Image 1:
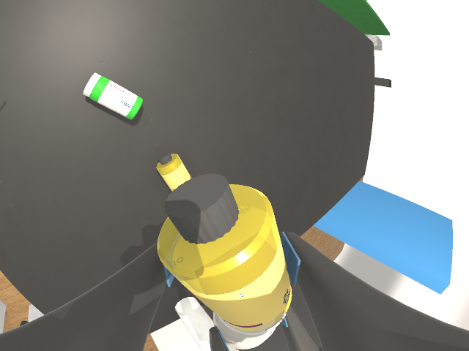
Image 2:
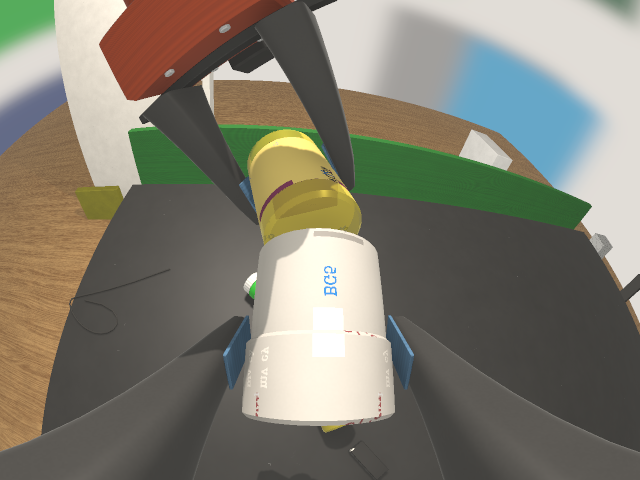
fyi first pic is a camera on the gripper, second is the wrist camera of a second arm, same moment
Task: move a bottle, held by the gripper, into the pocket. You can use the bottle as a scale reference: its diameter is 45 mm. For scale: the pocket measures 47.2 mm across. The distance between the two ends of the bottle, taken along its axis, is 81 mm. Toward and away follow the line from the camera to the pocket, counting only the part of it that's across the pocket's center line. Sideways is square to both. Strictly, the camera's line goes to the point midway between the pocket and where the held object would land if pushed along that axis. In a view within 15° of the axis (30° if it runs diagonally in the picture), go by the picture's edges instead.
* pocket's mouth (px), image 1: (251, 299)
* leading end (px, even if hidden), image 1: (254, 296)
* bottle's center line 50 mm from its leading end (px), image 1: (226, 251)
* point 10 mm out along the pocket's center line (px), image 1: (253, 293)
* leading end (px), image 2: (315, 236)
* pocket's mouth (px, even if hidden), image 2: (318, 262)
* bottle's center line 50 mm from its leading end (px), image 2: (289, 177)
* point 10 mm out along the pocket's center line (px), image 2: (318, 242)
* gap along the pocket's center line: 11.6 mm
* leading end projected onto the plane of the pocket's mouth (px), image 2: (315, 259)
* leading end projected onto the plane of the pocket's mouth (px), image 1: (252, 303)
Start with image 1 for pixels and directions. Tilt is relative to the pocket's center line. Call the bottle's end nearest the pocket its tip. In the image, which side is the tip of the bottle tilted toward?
Right
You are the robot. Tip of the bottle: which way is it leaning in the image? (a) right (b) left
a
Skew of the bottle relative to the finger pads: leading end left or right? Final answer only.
right
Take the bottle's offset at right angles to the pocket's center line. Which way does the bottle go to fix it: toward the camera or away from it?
Away from the camera, 2.6 mm.
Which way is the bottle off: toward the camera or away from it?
Toward the camera, 2.6 mm.
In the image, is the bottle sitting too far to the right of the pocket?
Yes
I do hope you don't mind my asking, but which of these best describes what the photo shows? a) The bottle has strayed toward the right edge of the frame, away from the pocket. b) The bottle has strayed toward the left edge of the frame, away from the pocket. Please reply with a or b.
a
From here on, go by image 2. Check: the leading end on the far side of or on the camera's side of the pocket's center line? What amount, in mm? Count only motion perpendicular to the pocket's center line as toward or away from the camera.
camera's side, 2.6 mm
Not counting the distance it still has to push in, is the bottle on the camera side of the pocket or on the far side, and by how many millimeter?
On the camera side, 2.6 mm.
